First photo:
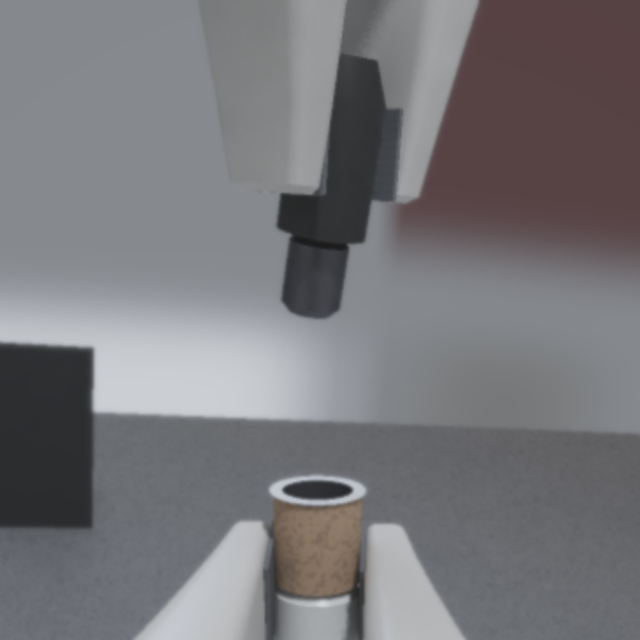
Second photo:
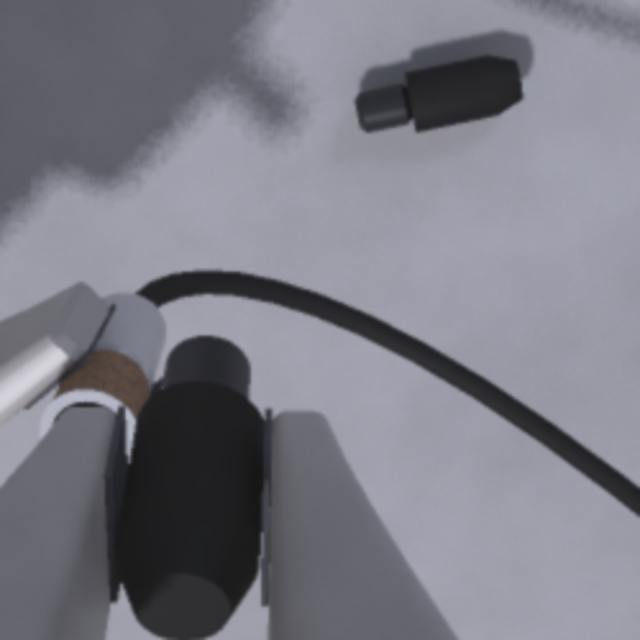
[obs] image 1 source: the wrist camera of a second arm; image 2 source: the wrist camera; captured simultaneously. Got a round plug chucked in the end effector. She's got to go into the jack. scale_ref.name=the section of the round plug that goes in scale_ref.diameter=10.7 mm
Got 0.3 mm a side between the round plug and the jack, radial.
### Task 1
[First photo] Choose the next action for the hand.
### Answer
Tilt the round plug's back end 8.2 degrees to the left and 6.5 degrees away from the viewer, pivoting on its tip. Shift the round plug 1.5 mm to the right and 31.8 mm toward the viewer. Then guide it straight in.
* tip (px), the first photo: (309, 313)
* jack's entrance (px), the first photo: (317, 490)
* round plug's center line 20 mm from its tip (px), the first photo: (326, 197)
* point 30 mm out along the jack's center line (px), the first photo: (318, 293)
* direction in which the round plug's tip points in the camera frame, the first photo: [-0.17, 0.89, 0.42]
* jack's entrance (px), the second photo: (89, 434)
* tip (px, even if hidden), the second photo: (208, 362)
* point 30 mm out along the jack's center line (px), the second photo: (49, 546)
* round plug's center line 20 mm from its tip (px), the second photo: (197, 466)
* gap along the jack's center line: 23.4 mm
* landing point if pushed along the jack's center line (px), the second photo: (225, 288)
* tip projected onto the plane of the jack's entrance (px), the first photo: (309, 440)
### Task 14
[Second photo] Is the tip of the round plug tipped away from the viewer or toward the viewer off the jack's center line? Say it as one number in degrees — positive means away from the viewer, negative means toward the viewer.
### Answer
-9.4
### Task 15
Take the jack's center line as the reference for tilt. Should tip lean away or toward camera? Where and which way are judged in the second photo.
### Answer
away
